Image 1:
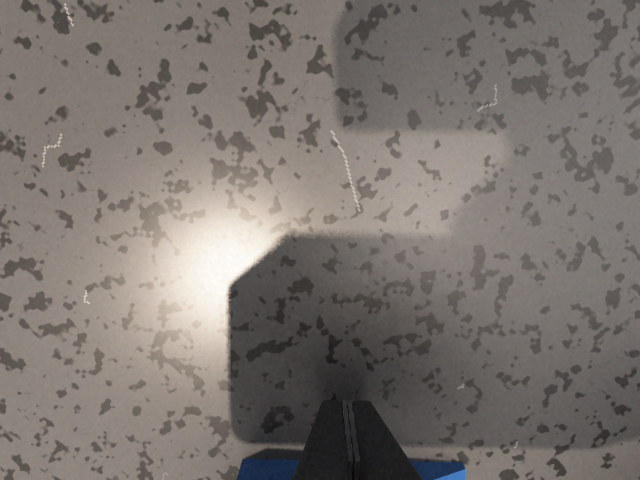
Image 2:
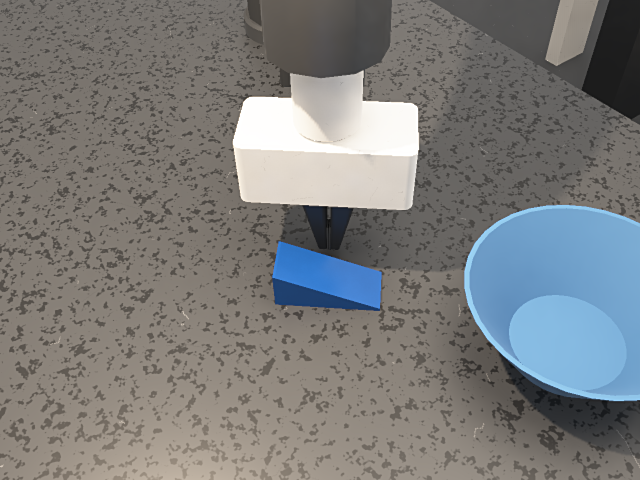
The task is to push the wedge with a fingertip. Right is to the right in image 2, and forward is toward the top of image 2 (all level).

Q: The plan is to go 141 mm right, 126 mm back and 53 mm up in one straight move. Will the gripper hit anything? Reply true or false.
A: true
